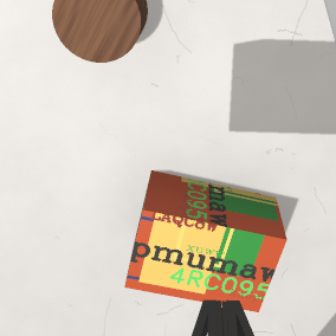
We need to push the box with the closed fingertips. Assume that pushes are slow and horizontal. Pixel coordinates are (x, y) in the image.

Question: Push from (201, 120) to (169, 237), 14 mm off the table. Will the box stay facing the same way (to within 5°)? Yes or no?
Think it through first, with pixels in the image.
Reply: In the image, it goes mostly down.
The center of mass is at (204, 240). Projected to the push's height, it's at (204, 232).
The push's line passes left of the center of mass.
Pushing down, left of the center of mass, turns it counterclockwise.
Answer: No
